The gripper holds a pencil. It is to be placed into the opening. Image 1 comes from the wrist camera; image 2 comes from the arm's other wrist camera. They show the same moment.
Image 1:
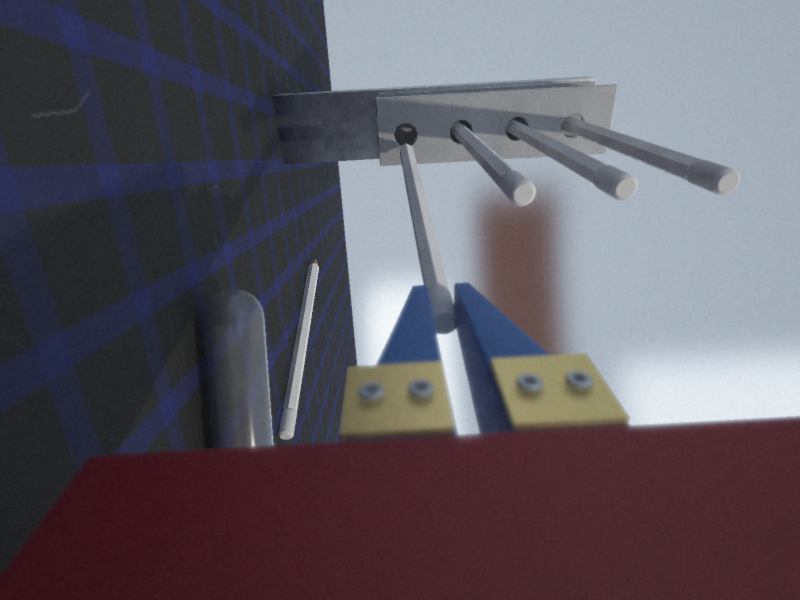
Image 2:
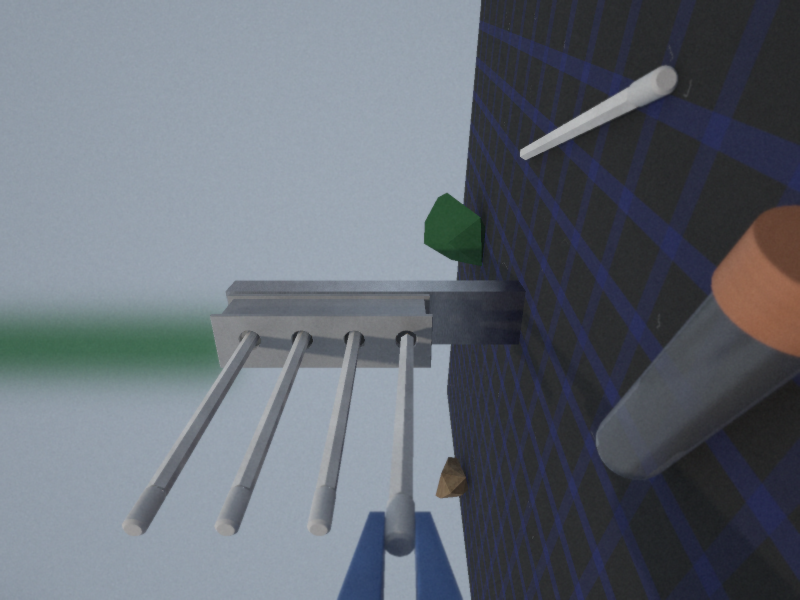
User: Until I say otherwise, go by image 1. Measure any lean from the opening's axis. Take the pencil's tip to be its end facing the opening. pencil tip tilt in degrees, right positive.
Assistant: -2.1
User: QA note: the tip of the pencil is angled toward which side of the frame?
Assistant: Left
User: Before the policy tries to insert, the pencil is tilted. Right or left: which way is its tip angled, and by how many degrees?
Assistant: Left, 2.1 degrees
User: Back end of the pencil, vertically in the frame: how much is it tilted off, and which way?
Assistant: 8.8°, down
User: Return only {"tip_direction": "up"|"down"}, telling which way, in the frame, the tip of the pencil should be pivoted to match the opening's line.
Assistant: {"tip_direction": "down"}
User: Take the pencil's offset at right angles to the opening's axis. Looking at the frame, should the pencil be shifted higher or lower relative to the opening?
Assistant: Higher
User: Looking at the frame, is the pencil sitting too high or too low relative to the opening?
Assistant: Too low
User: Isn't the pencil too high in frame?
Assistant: No
